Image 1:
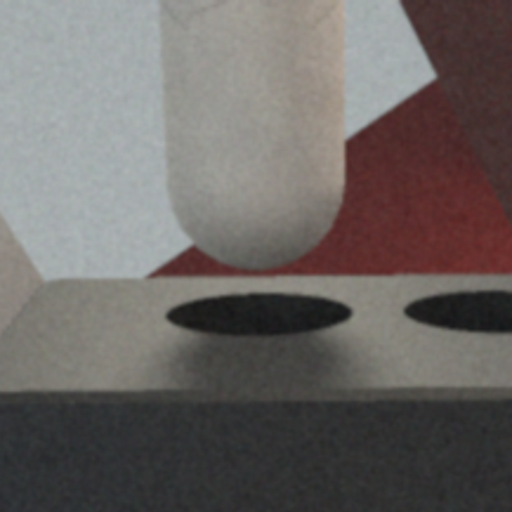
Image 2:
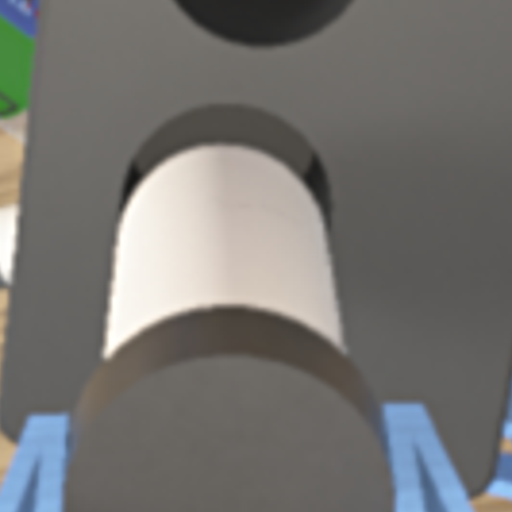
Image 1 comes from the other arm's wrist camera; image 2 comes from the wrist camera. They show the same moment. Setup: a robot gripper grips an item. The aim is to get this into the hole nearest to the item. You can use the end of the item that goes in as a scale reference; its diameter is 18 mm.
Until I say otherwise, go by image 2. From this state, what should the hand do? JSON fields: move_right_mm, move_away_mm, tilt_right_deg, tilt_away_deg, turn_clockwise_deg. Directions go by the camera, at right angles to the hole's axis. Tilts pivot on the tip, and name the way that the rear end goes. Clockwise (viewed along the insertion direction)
{"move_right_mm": 0.5, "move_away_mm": 0.0, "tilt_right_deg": 0, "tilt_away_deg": 0, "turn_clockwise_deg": 0}
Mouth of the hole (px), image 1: (259, 313)
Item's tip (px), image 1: (257, 266)
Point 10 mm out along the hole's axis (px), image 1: (257, 216)
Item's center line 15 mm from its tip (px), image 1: (254, 115)
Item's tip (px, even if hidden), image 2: (221, 222)
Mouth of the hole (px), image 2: (226, 208)
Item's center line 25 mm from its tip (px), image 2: (223, 305)
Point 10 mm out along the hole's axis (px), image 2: (227, 238)
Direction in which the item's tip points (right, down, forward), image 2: [0.00, -0.39, 0.92]
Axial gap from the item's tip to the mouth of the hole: 4.8 mm
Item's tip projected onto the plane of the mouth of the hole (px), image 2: (221, 208)
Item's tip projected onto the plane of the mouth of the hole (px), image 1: (258, 312)
